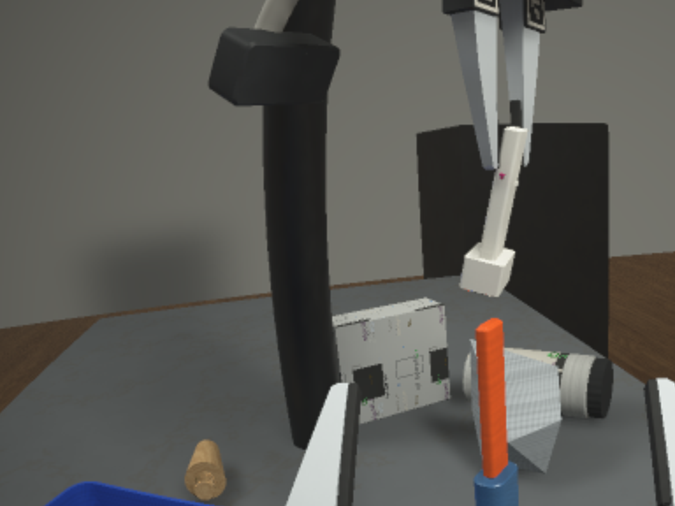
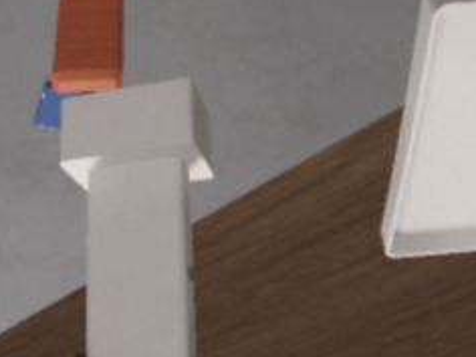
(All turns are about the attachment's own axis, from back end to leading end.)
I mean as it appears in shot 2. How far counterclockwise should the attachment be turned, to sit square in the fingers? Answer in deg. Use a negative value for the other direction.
-17

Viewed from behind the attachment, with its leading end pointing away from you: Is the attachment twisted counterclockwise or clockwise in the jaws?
counterclockwise

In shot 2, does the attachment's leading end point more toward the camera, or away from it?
away
